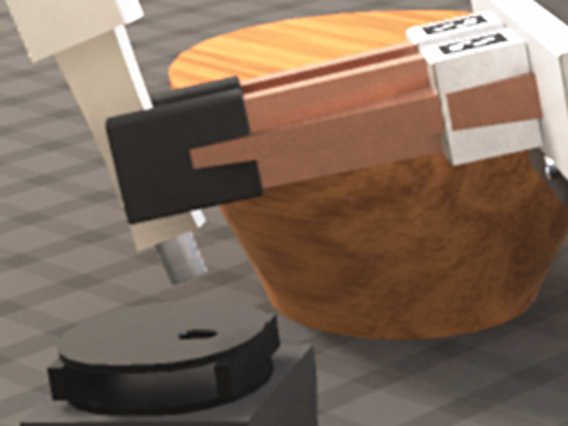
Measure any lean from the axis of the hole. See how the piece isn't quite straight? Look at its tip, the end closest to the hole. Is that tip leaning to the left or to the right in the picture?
Right
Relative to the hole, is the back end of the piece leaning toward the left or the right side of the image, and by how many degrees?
Toward the left side, 14 degrees
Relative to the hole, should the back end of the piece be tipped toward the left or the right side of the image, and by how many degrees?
Toward the right side, 14 degrees
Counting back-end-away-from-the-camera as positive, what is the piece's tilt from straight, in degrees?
9 degrees
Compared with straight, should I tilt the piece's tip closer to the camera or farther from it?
Farther from the camera.
